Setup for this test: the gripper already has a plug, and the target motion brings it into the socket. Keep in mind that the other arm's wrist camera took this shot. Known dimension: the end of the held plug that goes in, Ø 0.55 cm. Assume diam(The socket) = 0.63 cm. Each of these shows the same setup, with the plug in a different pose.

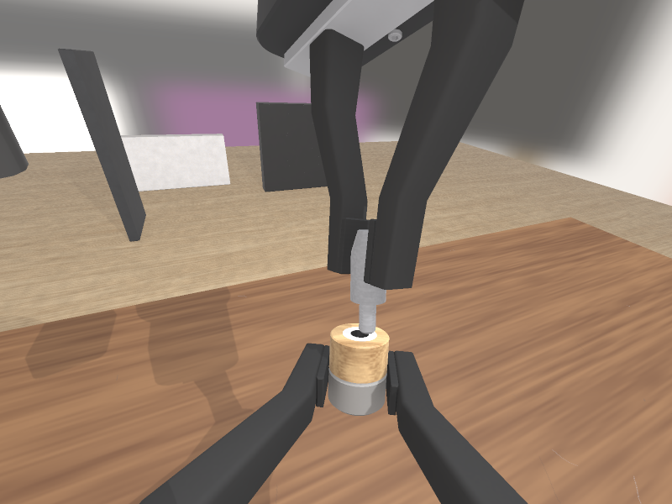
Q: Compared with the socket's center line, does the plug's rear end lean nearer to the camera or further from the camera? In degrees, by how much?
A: 1 deg nearer
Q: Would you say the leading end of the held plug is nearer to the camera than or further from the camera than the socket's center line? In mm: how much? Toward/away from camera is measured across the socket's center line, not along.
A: 3.3 mm nearer
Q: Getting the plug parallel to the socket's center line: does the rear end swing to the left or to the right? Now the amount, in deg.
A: 2 deg right
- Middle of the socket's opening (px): [359, 333]
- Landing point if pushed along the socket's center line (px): [366, 338]

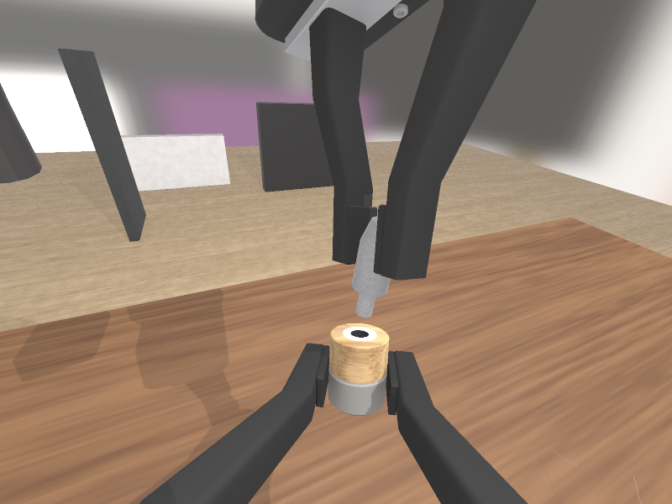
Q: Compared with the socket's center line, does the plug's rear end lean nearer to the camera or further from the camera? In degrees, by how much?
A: 17 deg nearer
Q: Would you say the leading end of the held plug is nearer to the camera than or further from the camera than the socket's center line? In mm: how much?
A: 1.3 mm nearer
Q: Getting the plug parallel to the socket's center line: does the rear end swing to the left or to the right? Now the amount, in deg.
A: 8 deg left
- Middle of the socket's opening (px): [359, 333]
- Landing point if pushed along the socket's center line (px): [362, 335]

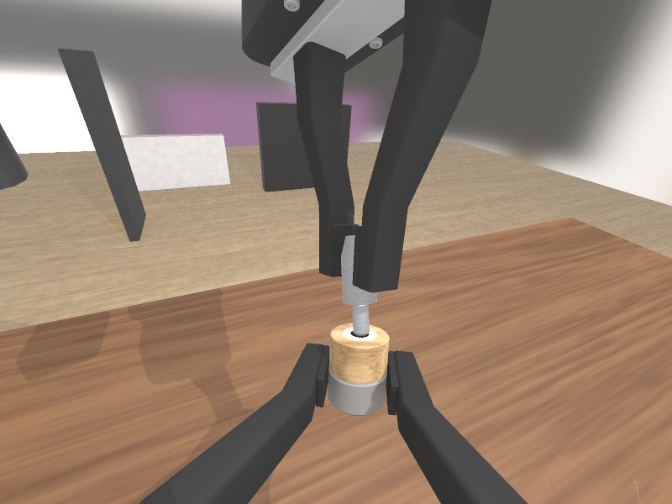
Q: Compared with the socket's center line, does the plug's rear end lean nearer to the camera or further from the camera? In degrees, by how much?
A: 7 deg further
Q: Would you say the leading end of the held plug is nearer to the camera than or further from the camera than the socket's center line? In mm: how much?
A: 1.3 mm nearer
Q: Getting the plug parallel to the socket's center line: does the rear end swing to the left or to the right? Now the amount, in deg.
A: 6 deg right
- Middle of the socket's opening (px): [359, 333]
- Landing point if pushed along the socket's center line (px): [361, 335]

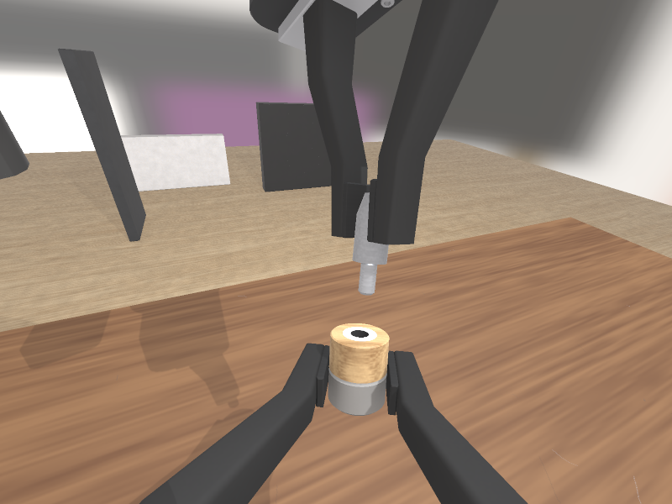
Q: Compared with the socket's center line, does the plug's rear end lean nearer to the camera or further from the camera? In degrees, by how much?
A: 2 deg further
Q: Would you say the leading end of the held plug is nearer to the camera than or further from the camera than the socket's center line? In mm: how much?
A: 0.6 mm further
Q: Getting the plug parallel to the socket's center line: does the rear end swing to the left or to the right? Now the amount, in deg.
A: 3 deg left
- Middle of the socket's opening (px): [359, 333]
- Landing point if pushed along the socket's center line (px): [363, 333]

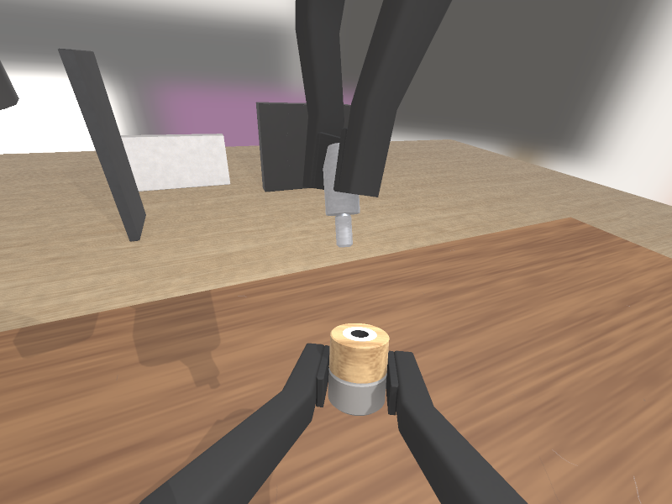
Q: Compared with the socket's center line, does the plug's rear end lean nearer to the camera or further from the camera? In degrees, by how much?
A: 4 deg further
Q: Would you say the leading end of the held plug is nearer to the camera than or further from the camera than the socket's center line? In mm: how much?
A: 1.9 mm further
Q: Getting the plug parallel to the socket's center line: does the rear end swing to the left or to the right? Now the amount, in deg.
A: 6 deg right
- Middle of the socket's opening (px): [359, 333]
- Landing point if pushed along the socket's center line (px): [340, 330]

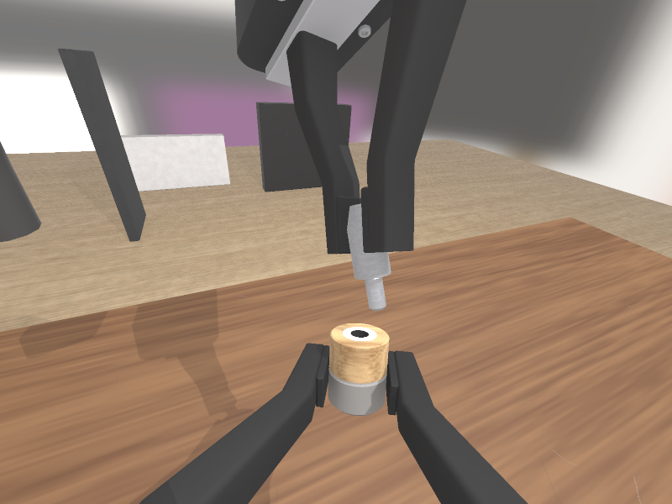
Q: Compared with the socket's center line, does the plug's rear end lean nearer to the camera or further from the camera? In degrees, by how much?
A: 1 deg further
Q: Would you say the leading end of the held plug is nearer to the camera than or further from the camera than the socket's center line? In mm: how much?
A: 5.1 mm nearer
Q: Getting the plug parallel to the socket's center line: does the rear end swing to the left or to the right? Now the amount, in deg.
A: 12 deg right
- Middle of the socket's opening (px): [359, 333]
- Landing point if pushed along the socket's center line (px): [375, 341]

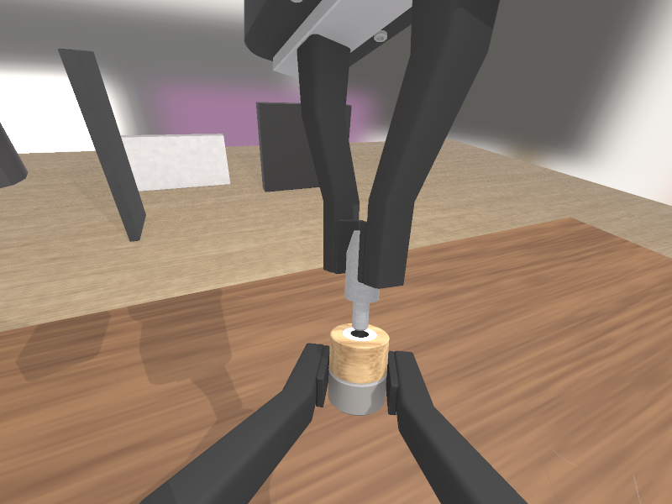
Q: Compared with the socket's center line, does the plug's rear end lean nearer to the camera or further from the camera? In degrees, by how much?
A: 0 deg
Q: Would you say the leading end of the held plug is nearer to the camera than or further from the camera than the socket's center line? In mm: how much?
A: 0.0 mm
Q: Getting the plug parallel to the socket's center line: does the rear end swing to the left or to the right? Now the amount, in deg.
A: 0 deg
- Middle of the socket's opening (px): [359, 333]
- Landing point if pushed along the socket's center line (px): [359, 333]

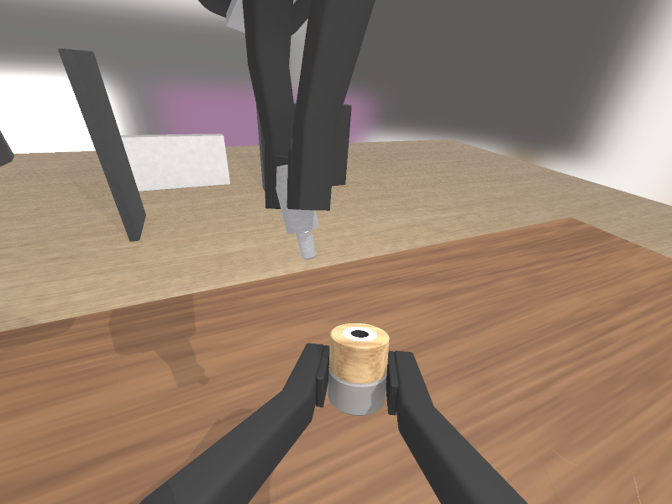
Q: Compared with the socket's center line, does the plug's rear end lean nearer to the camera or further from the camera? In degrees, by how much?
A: 11 deg nearer
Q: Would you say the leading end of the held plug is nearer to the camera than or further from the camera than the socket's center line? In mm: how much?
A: 10.3 mm further
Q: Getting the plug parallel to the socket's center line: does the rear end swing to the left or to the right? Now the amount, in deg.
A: 13 deg right
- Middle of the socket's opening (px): [359, 333]
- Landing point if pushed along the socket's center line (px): [307, 320]
